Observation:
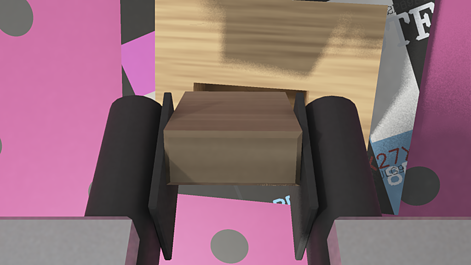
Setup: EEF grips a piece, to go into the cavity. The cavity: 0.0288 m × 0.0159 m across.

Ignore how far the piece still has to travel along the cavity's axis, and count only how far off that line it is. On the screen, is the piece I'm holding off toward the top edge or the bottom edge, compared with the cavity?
top
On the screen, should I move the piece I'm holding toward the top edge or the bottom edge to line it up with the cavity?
bottom
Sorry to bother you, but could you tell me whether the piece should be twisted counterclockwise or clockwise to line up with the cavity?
Clockwise
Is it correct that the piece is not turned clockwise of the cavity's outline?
Yes
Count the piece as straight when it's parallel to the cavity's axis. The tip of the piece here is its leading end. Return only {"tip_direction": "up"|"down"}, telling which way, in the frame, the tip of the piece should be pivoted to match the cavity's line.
{"tip_direction": "down"}
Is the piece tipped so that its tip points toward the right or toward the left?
Its tip points toward the left.
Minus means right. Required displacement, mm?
-2.4 mm
